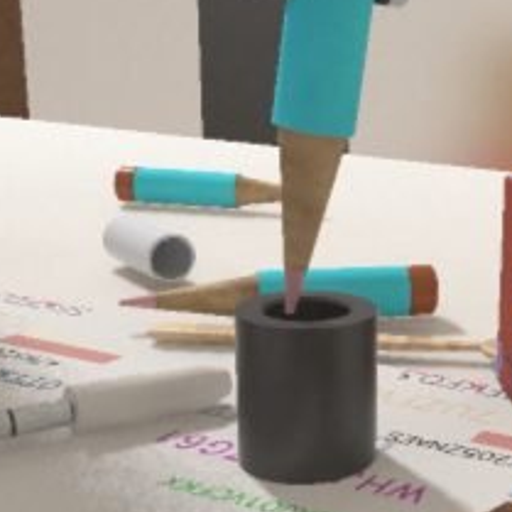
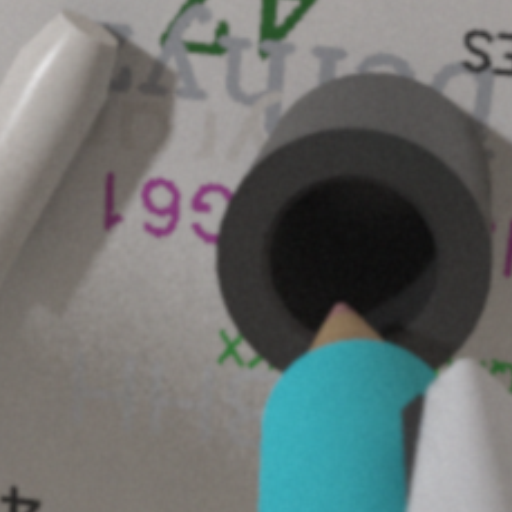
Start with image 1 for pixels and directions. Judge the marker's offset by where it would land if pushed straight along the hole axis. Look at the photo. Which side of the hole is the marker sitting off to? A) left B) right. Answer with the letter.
A

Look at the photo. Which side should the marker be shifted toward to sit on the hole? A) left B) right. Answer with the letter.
B

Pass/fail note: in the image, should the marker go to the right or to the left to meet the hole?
To the right

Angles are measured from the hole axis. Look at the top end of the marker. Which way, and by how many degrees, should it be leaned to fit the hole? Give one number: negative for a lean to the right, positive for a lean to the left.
+8°

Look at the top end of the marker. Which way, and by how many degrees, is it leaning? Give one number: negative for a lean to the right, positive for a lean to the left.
-8°

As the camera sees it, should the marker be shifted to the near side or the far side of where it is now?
the far side

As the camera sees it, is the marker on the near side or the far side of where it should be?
the near side

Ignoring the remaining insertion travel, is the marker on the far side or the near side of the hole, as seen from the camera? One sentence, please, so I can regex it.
It is on the near side.
